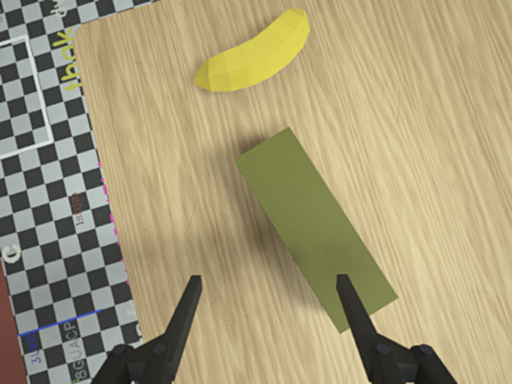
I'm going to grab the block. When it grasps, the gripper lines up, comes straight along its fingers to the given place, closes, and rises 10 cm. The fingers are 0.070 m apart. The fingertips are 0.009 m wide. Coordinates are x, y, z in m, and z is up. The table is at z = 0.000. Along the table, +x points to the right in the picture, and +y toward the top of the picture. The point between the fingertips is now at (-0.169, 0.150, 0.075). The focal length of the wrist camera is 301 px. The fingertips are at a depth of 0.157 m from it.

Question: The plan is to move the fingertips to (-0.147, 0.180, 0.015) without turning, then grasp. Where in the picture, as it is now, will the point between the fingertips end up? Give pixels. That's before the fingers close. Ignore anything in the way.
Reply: (298, 222)

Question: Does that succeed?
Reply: No
